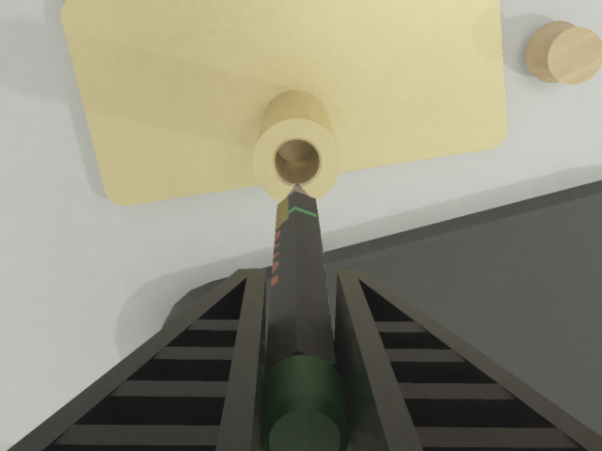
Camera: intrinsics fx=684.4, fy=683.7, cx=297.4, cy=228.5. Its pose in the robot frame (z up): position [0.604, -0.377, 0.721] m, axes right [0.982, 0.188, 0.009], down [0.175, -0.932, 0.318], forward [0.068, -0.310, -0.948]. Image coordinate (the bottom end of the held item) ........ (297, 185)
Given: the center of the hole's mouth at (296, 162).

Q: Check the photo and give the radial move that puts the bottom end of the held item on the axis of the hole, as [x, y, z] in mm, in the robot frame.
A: [0.4, -1.3, 0.0]

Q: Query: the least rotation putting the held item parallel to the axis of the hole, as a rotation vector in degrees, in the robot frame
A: [0, 0, 0]

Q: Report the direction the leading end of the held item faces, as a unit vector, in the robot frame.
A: [0.00, 0.00, -1.00]

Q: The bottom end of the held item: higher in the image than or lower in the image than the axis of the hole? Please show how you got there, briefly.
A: Leading end at (297, 185), hole at (296, 162)
Gap along the axis ≈ 27.6 mm
Pushed straight in, it lands at (296, 157)
Its miss has a component of 5.1 px up in the image
Scale that way ≈ 3.89 px/mm
Offset = 5.1 / 3.89 = 1.3 mm
So: higher

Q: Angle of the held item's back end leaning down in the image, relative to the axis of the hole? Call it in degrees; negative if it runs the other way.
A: 0

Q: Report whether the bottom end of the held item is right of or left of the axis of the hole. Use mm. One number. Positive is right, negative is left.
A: -0.1

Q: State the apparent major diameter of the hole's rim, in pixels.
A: 46

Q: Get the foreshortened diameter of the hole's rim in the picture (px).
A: 44

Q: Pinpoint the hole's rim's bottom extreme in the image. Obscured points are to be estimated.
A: (296, 184)

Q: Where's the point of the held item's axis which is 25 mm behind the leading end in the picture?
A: (298, 221)

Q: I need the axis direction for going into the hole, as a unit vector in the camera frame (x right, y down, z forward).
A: [-0.01, -0.32, 0.95]

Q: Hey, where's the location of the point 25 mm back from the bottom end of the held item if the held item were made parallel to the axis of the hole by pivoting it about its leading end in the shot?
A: (298, 221)

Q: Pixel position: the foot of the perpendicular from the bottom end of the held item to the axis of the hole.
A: (298, 191)
